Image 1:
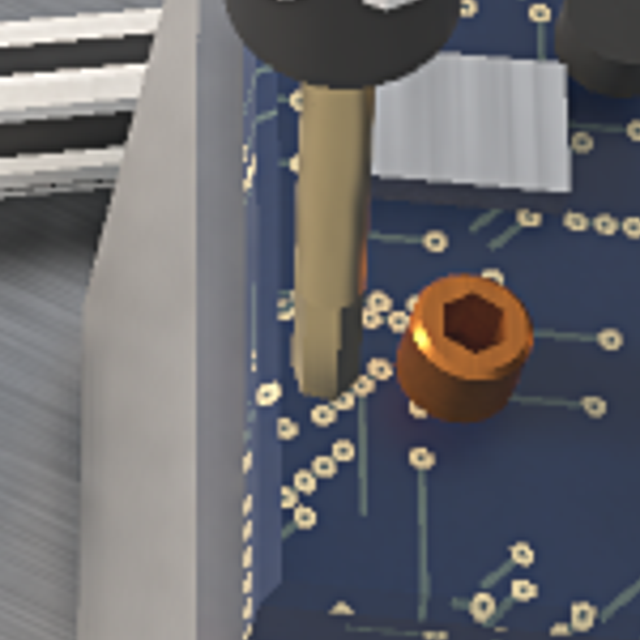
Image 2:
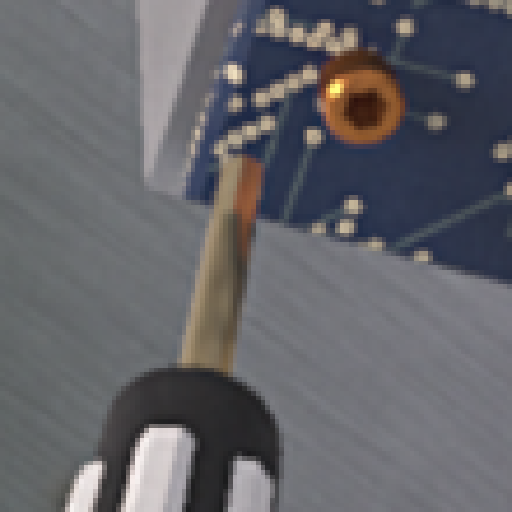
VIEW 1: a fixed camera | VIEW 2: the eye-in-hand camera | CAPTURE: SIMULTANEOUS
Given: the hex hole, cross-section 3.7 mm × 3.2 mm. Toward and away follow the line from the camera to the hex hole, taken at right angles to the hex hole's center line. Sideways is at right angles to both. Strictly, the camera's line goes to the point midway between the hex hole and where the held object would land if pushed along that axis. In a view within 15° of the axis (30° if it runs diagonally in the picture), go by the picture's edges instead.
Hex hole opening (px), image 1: (474, 323)
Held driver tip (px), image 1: (325, 373)
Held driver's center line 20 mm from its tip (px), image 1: (334, 177)
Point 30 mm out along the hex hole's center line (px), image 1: (597, 10)
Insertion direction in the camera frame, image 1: [0.00, 0.57, 0.82]
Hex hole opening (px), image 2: (365, 110)
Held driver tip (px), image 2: (242, 173)
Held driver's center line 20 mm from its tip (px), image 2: (218, 301)
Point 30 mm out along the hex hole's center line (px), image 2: (427, 307)
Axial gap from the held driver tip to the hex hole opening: 4 mm
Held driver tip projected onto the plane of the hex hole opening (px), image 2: (239, 150)
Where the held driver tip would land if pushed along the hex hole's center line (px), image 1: (312, 411)
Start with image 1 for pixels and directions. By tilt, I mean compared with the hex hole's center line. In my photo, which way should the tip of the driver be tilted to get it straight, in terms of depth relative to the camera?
Toward the camera
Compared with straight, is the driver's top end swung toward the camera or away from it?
The top end is swung toward the camera.
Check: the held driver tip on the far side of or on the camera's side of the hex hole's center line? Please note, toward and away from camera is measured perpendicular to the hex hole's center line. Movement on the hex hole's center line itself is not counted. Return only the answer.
Camera's side
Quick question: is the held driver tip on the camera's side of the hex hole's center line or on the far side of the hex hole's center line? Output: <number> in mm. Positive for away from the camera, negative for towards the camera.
-8
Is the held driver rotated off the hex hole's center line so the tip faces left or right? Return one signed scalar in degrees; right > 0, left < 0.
+7
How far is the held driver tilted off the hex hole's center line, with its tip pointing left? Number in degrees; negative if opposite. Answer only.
-7
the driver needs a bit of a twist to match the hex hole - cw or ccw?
cw
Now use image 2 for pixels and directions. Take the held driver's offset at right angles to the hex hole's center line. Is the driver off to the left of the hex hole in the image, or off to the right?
It's off to the left.
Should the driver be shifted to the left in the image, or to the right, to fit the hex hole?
It should be shifted to the right.
